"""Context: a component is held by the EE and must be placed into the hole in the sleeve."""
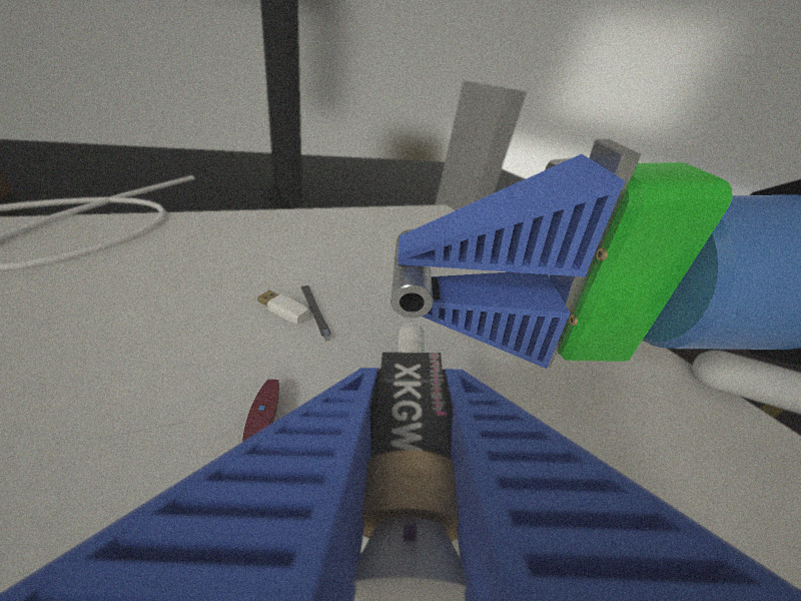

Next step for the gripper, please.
It's lined up and straight, so slide it straight in.
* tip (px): (411, 331)
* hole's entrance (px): (411, 302)
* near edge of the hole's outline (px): (411, 292)
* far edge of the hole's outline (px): (411, 312)
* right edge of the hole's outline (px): (424, 302)
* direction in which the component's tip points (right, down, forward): [0.03, -0.62, 0.78]
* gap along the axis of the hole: 16.6 mm
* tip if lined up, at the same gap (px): (411, 331)
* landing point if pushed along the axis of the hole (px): (411, 302)
